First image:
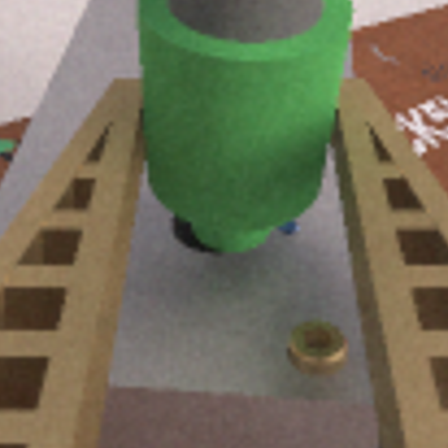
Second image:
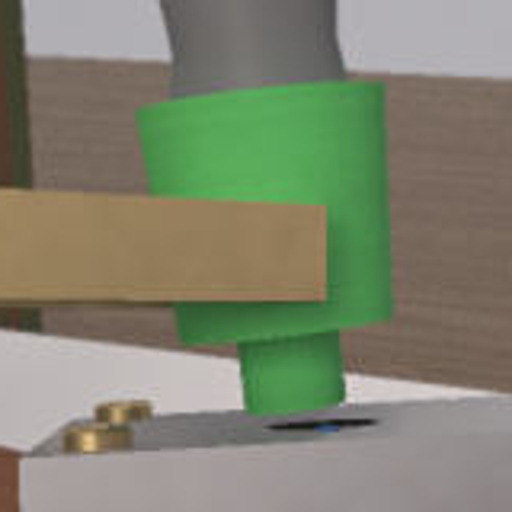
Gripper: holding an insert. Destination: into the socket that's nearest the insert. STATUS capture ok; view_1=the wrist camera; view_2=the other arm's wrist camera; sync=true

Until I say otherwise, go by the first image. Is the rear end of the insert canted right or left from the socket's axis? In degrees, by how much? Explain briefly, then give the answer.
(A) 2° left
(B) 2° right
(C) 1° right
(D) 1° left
Tip at (231, 224)
20 mm back along its center line: (241, 61)
If it were straight, that would be at (235, 54)
The difference has a component of 5.8 px right
At about 9.67 px/mm, that's 5.8 / 9.67 = 0.6 mm
Its rear end leans asin(0.6 / 20) = 2° that way, so its tip points left
Answer: B

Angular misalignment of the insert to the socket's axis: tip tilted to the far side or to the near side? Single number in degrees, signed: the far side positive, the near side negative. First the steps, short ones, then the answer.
If it were straight, the insert would be seen about 55° from end-on
It's seen about 51° from end-on
Its rear end leans 55 - 51 = 4° to the near side, so its tip points to the far side
Answer: 4

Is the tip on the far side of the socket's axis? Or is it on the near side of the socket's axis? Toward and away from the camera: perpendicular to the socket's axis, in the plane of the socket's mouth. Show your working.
The first image: tip at (231, 224), socket at (216, 224)
The second image: tip at (296, 407), socket at (323, 424)
Let g be the gap along the axis, d the offset away from the first image's camera, and s the offset to the right in the first image
s ≈ 1.6 mm
In the first image it looks 0.0 mm out along the axis: 0.82 g + 0.57 d = 0.0
In the second image it looks -2.3 mm across the axis (right is positive): 0.99 d + 0.11 s = -2.3
Solving: g = 1.7 mm, d = -2.5 mm
Answer: near side
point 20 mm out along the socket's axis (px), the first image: (220, 58)
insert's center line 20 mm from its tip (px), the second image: (269, 177)
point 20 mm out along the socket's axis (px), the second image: (313, 196)
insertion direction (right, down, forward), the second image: [0.05, 0.99, -0.09]
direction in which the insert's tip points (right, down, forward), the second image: [0.12, 0.99, -0.05]
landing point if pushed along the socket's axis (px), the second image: (297, 427)
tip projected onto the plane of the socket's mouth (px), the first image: (231, 238)

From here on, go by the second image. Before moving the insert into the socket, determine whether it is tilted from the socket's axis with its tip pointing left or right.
right

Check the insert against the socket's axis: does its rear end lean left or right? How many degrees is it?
4° left
